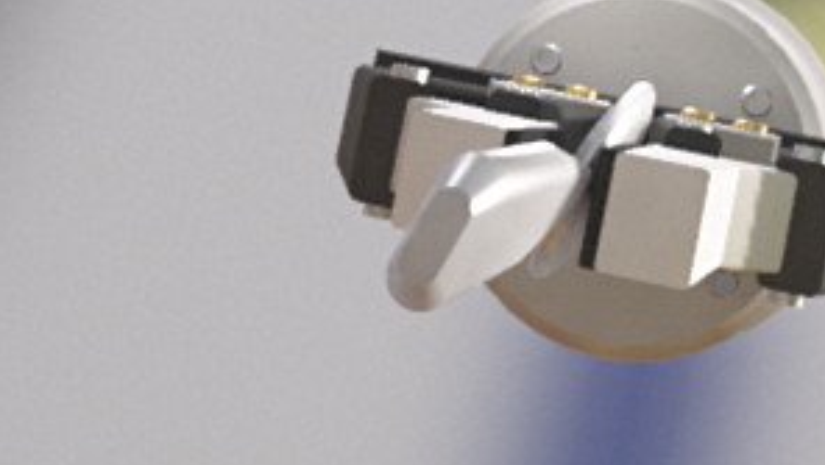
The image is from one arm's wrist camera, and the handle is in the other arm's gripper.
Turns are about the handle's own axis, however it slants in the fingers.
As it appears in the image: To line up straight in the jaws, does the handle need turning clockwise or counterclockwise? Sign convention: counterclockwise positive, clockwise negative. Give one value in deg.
19
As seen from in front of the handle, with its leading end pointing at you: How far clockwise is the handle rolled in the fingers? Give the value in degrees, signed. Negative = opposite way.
19
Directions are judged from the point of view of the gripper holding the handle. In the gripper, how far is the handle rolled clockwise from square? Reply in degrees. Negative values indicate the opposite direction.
-19
